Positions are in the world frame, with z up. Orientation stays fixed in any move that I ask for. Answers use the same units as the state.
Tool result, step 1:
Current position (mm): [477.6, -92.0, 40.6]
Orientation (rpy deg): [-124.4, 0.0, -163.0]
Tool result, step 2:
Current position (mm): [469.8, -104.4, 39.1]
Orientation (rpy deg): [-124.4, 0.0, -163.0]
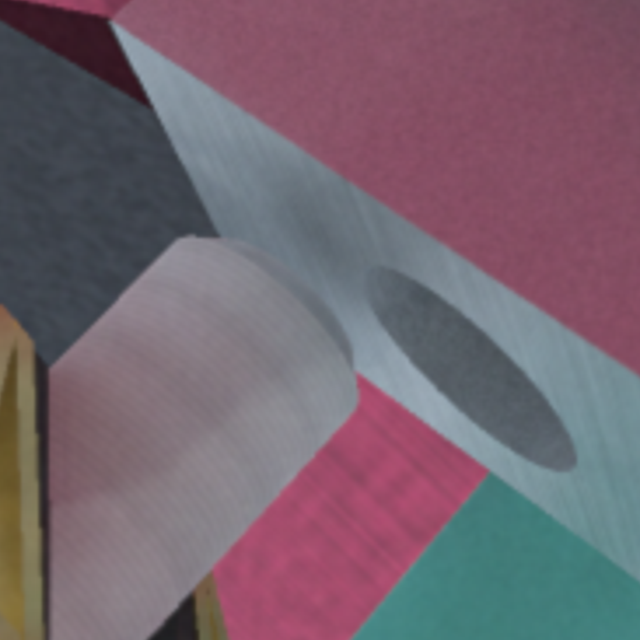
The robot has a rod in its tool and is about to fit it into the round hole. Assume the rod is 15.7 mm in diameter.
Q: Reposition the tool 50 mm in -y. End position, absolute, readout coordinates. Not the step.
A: [469.8, -154.4, 39.1]
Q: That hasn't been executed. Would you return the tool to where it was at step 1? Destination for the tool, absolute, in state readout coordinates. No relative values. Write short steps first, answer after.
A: Now at [469.8, -104.4, 39.1]
Move by [7.8, 12.4, 1.5]
x: 469.8 + 7.8 = 477.6
y: -104.4 + 12.4 = -92.0
z: 39.1 + 1.5 = 40.6
Final answer: [477.6, -92.0, 40.6]
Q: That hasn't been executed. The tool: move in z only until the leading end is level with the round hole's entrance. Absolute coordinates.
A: [469.8, -104.4, 36.7]
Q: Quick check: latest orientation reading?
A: [-124.4, 0.0, -163.0]
